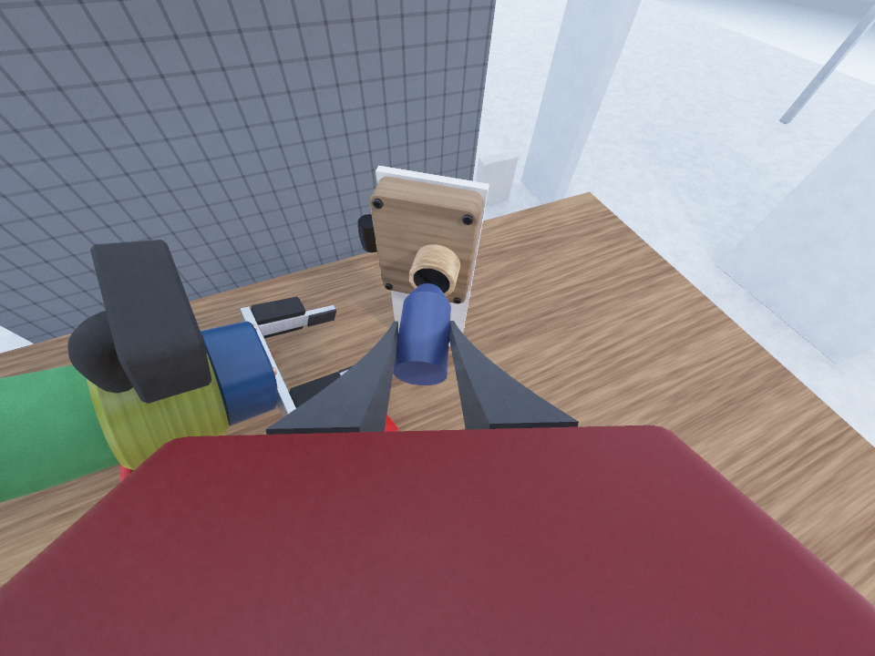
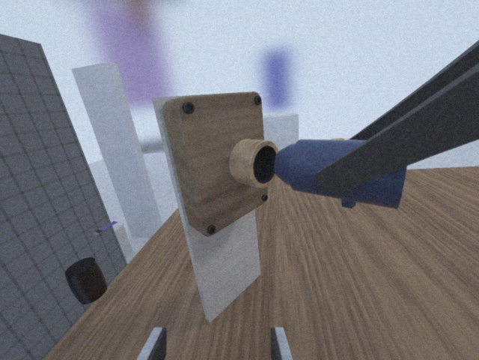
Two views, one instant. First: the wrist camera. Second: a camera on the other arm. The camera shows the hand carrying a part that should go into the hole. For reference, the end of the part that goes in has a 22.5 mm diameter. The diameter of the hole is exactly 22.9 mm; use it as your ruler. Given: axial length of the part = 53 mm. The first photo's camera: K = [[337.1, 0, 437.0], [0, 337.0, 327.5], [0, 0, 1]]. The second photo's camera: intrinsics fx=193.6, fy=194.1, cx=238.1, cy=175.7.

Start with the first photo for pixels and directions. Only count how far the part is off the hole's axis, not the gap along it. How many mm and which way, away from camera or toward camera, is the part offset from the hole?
2.1 mm toward the camera.
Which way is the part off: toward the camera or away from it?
Toward the camera, 2.1 mm.
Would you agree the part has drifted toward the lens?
Yes
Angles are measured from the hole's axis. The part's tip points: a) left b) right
a
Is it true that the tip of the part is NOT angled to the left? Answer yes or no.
no
